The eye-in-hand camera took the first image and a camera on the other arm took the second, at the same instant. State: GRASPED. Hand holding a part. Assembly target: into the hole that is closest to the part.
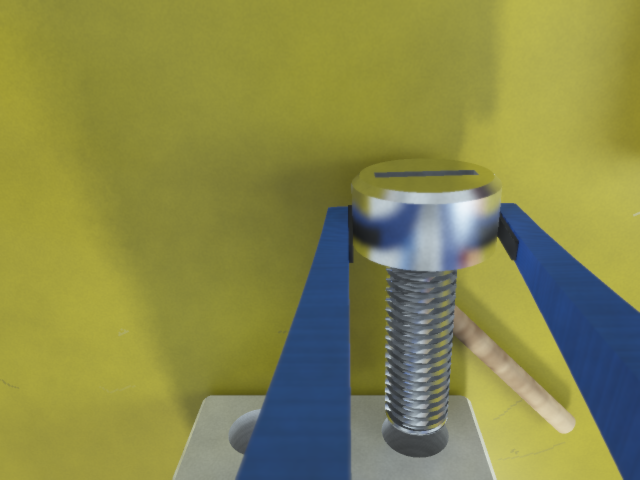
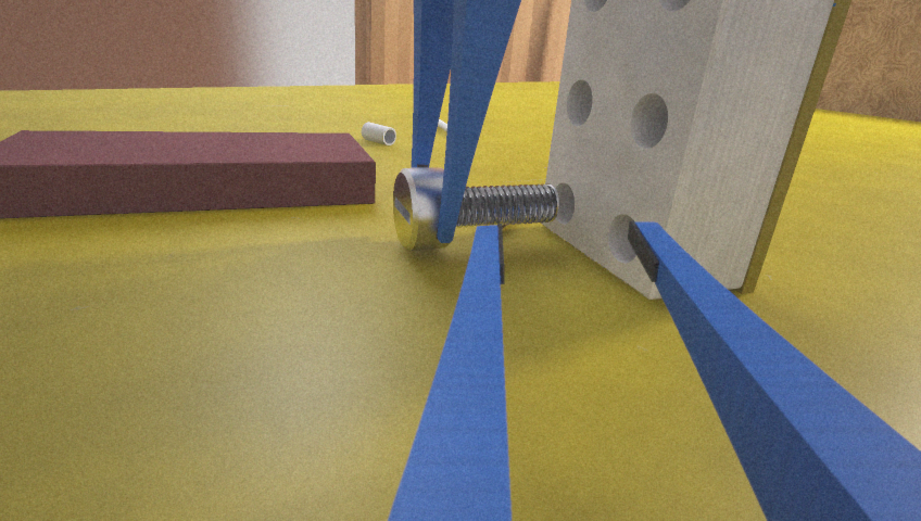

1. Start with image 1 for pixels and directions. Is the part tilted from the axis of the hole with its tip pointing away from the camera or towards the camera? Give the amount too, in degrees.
0 degrees
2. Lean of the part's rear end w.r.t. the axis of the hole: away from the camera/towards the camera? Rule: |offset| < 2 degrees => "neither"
neither
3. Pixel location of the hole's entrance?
[414, 431]
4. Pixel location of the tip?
[415, 414]
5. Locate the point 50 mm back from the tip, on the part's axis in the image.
[421, 272]
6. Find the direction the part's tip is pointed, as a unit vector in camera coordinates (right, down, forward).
[0.04, 0.92, 0.38]
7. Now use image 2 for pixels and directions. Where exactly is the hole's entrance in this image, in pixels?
[563, 203]
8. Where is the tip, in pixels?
[550, 203]
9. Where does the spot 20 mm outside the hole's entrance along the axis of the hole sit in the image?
[529, 205]
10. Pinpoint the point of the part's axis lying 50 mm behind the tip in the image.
[459, 207]
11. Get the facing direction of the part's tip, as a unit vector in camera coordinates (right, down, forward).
[0.93, -0.08, 0.36]
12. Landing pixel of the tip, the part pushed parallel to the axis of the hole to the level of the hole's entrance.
[563, 202]
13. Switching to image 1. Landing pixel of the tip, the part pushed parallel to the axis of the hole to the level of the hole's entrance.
[415, 433]
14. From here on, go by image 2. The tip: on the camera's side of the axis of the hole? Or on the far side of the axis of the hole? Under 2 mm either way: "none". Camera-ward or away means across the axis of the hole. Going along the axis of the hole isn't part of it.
none
